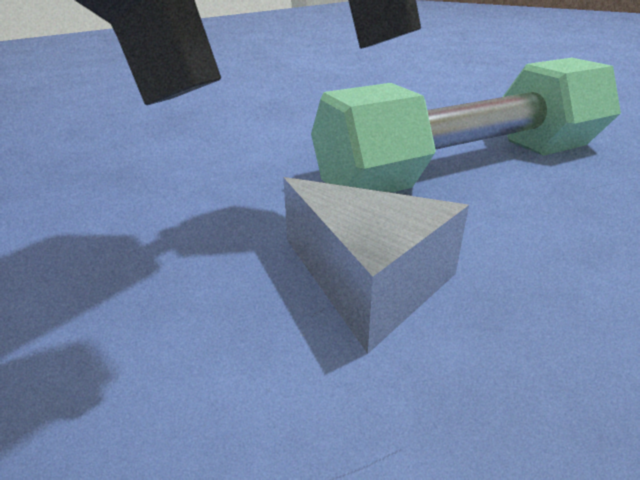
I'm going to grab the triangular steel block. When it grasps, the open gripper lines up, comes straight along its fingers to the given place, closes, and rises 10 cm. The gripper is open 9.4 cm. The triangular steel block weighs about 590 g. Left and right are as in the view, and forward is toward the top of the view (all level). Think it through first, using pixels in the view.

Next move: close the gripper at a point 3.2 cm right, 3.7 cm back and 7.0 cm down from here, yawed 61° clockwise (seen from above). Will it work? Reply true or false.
Open fingertips: (274, 280) and (545, 306)
Their height above the table: 1.6 cm
Way in: clear.
The fingers overlap it by 2.3 cm from their tips.
They meet a corner or a slope.
That's too steep for friction to hold.
Answer: false
